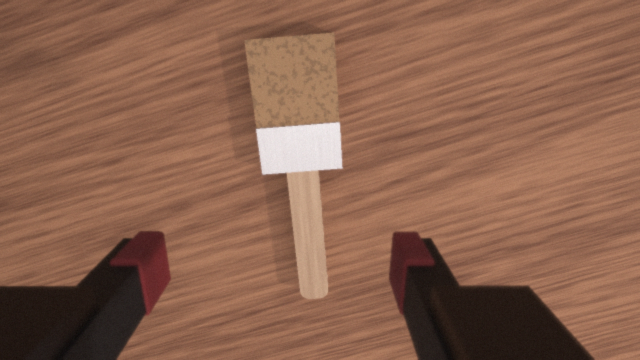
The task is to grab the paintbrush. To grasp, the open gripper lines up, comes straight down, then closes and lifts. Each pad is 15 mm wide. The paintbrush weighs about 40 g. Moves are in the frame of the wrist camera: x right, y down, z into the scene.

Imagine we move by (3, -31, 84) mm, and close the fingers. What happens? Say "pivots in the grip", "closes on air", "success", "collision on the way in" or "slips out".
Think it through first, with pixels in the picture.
Open fingertips: (238, 165) and (365, 166)
Their height above the table: 20 mm
Way in: clear.
Between the pads: nothing. They close 7 mm short of it.
Answer: closes on air

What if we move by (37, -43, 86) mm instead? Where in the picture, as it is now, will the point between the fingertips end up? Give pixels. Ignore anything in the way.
(364, 144)

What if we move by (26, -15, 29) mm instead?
(354, 202)

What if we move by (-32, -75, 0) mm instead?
(177, 13)

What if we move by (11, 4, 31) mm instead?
(316, 250)
